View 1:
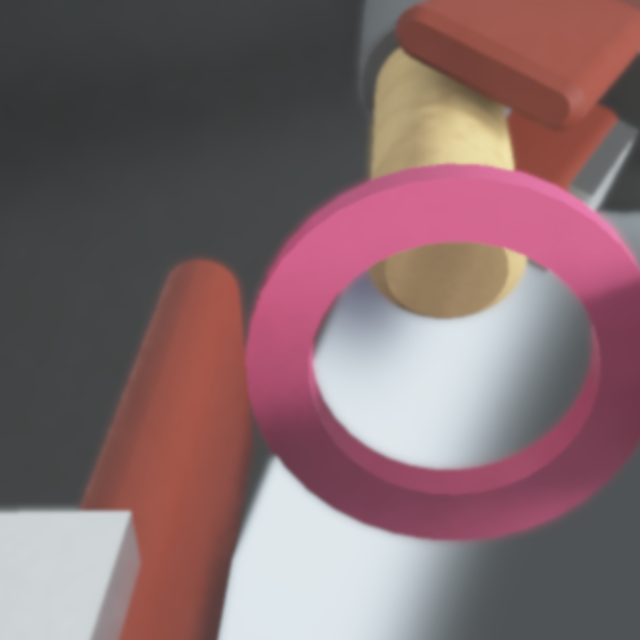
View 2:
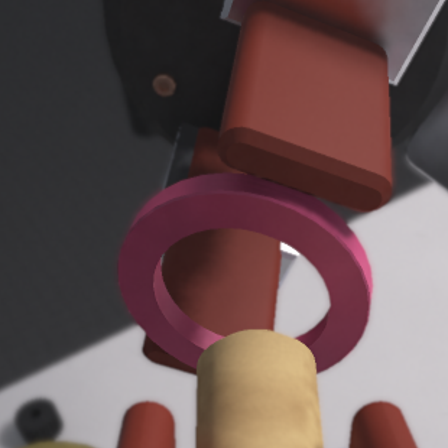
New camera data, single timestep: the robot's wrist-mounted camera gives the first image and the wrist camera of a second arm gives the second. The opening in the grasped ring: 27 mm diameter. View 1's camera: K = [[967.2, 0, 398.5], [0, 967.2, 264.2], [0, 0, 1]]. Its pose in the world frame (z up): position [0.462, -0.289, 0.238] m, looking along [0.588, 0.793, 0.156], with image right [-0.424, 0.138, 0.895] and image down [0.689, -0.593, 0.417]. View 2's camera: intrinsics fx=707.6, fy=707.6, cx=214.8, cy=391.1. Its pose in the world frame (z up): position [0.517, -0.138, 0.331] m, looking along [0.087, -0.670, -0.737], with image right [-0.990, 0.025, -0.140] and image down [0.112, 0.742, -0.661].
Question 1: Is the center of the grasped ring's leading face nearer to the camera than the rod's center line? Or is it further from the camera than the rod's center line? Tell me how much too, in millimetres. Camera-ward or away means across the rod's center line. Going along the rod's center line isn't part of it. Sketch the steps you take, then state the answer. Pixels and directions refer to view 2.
View 2: leading end at (239, 301), rod at (255, 357)
View 1: leading end at (452, 353), rod at (447, 271)
Let g be the gap along the axis, d the offset away from view 2's camera, and s the offset to the right in view 2
s ≈ -2.0 mm
In view 2 it looks 8.6 mm out along the axis: 0.79 g - 0.61 d - 0.01 s = 8.6
In view 1 it looks 0.1 mm across the axis (right is positive): -0.91 d + 0.42 s = 0.1
Solving: g = 10.1 mm, d = -1.0 mm
Final answer: Nearer, 1.0 mm
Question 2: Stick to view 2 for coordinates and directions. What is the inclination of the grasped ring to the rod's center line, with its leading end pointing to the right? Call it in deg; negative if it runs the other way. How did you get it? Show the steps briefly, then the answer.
Leading end at (239, 301)
10 mm back along its center line: (252, 258)
If it were straight, that would be at (238, 253)
The difference has a component of 13.8 px to the right
At about 6.31 px/mm, that's 13.8 / 6.31 = 2.2 mm
Its back end leans asin(2.2 / 10) = 13° that way, so its leading end points to the left
Final answer: -13
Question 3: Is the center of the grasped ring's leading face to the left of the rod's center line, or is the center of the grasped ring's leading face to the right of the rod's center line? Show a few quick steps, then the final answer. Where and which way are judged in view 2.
Leading end at (239, 301), rod at (255, 357)
Gap along the axis ≈ 10.0 mm
Pushed straight on, it lands at (241, 353)
Its miss has a component of 14.1 px to the left
Scale that way ≈ 7.01 px/mm
Offset = 14.1 / 7.01 = 2.0 mm
Final answer: Left
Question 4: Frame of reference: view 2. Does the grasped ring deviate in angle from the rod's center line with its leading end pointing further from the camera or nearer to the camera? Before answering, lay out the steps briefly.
Leading end at (239, 301)
10 mm back along its center line: (252, 258)
If it were straight, that would be at (238, 253)
The difference has a component of 3.5 px further from the camera
At about 4.58 px/mm, that's 3.5 / 4.58 = 0.8 mm
Its back end leans asin(0.8 / 10) = 5° that way, so its leading end points nearer to the camera
Final answer: Nearer
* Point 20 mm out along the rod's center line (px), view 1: (454, 412)
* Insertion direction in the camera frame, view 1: [0.01, -0.61, 0.79]
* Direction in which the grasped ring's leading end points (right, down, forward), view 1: [0.00, -0.41, 0.91]
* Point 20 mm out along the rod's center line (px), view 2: (251, 258)
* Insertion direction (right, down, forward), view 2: [0.00, 0.82, -0.57]
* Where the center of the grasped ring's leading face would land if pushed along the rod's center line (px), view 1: (448, 288)
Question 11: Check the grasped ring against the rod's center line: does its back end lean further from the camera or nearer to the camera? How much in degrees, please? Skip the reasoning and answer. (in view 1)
Nearer, 13 degrees
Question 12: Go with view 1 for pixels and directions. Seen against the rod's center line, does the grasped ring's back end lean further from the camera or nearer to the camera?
Nearer
